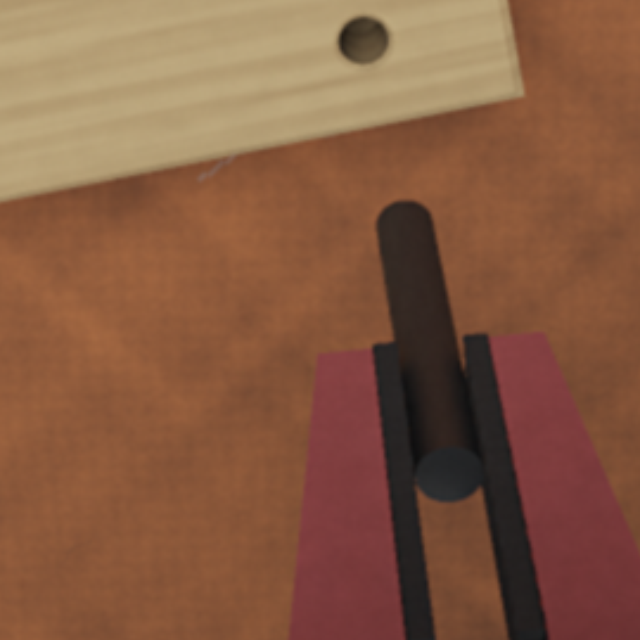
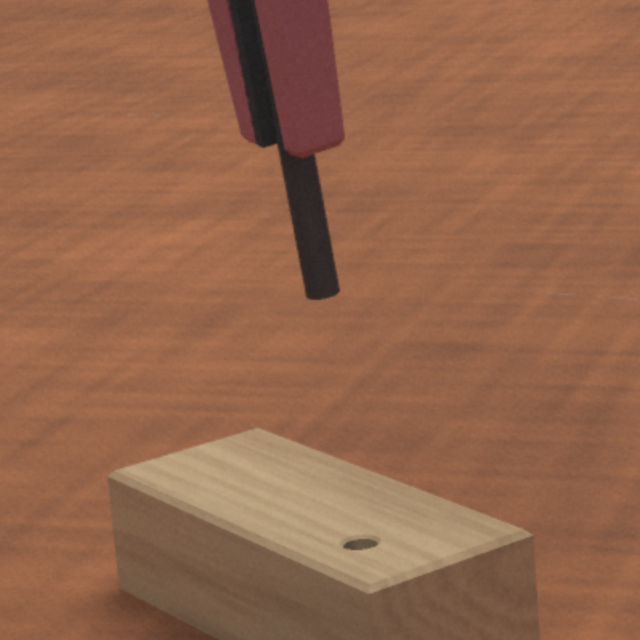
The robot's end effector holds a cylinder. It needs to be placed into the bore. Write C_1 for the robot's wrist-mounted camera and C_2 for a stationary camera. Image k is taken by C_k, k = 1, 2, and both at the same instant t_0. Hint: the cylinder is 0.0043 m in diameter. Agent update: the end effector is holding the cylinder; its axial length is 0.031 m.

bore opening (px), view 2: (360, 542)
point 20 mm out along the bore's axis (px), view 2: (347, 391)
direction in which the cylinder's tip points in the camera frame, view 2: [0.16, 0.94, 0.29]
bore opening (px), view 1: (363, 42)
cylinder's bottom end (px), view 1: (404, 224)
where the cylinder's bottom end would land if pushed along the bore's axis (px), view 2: (344, 550)

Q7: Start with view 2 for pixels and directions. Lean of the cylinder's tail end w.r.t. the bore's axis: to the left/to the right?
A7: left

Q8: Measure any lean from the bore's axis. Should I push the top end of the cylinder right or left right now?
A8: Right
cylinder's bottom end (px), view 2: (323, 293)
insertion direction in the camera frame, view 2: [0.07, 0.97, 0.22]
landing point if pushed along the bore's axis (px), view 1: (379, 72)
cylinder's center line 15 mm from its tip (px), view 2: (301, 177)

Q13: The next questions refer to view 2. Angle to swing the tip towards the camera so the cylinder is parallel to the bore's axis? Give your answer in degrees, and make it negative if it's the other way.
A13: 4

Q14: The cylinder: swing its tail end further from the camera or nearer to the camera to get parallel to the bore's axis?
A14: further

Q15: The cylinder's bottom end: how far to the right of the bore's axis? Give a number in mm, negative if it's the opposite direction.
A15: -2

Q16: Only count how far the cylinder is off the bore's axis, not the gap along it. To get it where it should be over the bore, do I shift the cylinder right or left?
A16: right
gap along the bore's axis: 33 mm
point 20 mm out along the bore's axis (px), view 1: (376, 124)

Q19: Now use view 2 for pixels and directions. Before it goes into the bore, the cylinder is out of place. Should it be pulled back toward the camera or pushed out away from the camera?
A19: Pushed out
